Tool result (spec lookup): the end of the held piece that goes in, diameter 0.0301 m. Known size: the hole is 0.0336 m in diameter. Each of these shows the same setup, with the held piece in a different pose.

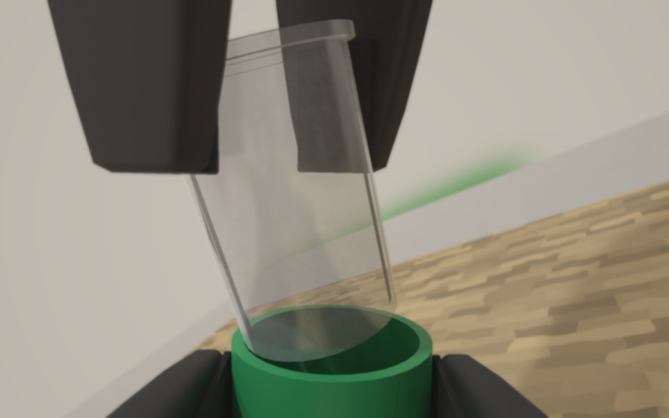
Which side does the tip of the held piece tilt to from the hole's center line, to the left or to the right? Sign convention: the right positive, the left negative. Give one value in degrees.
14
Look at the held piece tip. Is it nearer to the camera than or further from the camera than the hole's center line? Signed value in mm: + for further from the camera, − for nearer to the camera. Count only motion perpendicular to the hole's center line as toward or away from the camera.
-0.5
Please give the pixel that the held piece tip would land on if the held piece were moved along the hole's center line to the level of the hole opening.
(319, 335)

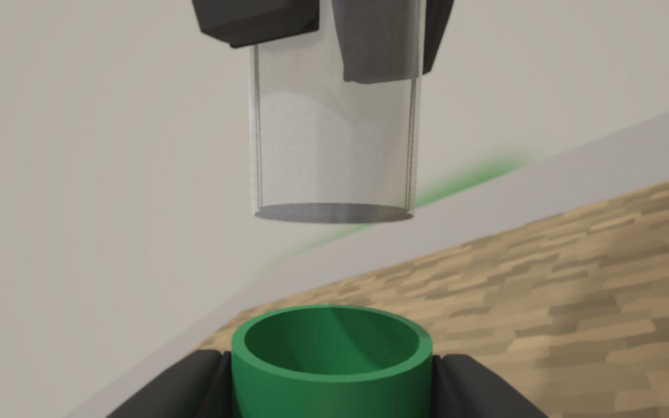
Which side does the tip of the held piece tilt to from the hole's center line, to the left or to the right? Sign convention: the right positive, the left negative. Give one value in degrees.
0
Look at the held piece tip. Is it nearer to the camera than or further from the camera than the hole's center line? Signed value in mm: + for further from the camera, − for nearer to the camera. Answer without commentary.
0.0
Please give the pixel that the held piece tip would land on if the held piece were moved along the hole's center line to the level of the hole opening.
(331, 334)

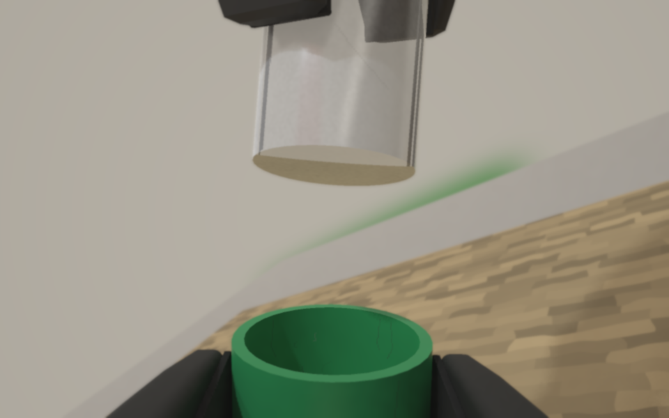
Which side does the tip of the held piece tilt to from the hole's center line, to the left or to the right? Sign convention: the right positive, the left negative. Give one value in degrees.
-4
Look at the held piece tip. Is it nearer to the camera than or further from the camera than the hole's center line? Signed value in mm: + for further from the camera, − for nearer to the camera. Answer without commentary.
0.0
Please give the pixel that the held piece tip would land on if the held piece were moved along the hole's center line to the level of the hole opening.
(331, 334)

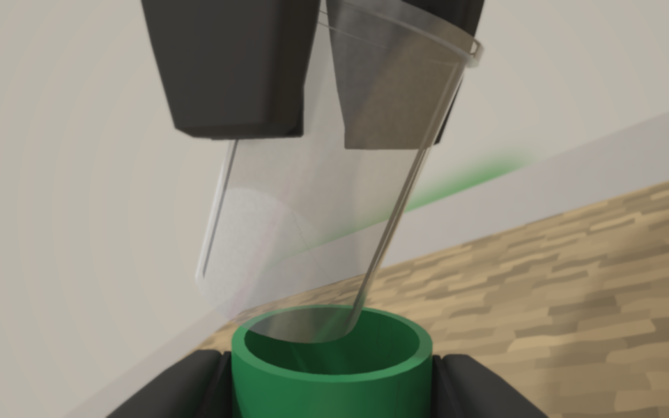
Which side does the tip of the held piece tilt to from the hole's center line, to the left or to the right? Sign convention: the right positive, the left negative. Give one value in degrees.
-17
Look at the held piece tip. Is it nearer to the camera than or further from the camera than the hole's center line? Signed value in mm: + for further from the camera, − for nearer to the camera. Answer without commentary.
-4.0
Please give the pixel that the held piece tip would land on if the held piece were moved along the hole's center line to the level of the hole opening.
(279, 343)

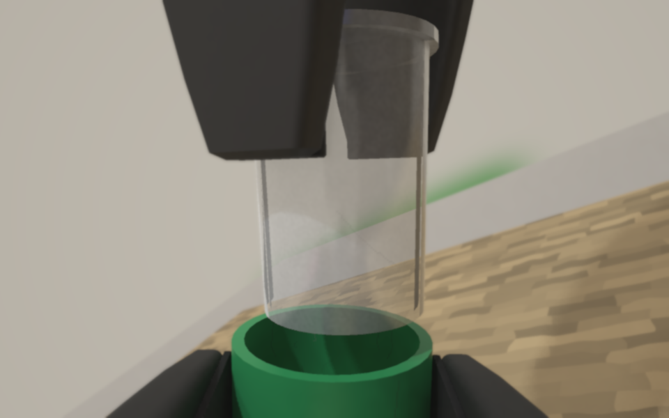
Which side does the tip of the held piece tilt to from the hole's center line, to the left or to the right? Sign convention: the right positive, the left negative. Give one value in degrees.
2
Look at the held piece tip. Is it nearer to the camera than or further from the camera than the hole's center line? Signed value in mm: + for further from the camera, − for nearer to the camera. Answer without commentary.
-0.4
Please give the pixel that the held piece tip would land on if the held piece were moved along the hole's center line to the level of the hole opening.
(343, 335)

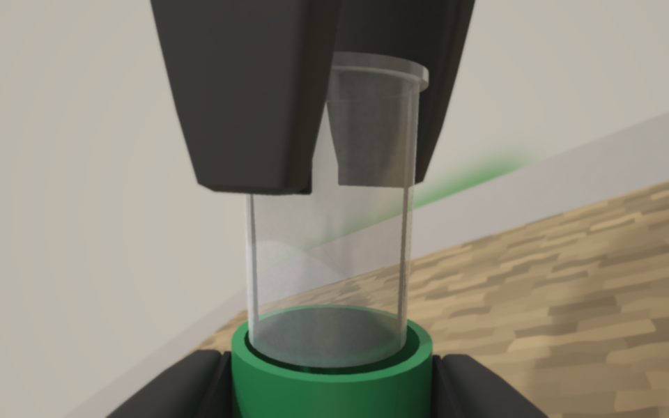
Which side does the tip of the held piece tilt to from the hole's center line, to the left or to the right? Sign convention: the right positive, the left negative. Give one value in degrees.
0
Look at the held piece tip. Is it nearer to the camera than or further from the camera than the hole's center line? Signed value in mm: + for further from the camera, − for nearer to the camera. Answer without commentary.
-0.1
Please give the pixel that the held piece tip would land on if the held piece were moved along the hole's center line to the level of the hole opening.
(327, 334)

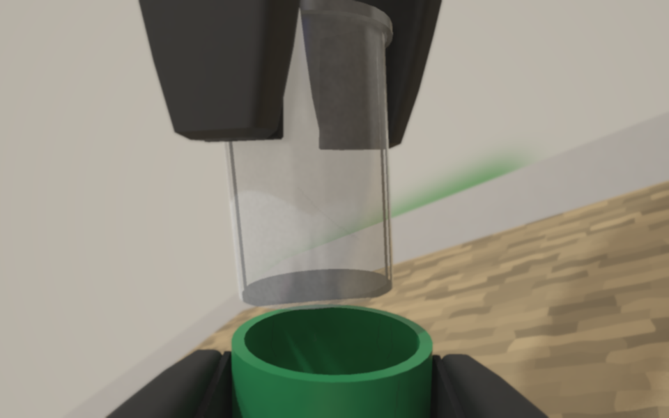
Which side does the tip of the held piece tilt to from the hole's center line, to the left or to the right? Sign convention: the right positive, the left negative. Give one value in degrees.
5
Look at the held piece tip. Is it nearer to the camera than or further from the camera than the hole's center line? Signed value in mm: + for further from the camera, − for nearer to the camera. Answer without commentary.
1.9
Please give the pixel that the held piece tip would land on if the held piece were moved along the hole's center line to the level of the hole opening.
(316, 330)

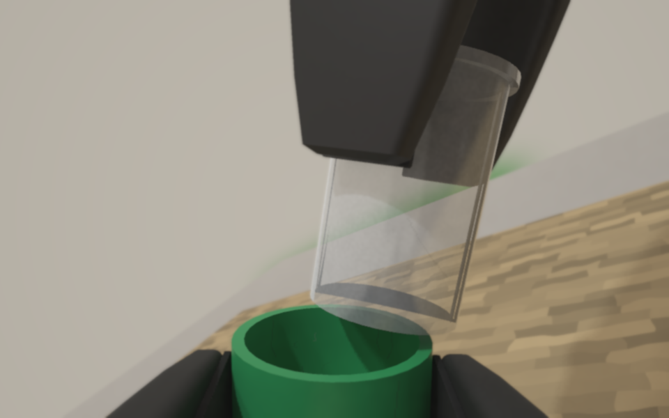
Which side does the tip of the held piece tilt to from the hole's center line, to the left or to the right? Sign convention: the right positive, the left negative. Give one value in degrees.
-9
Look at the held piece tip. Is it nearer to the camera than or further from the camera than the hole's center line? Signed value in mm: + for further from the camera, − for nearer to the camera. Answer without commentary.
6.4
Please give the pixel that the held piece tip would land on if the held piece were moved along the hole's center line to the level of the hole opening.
(381, 324)
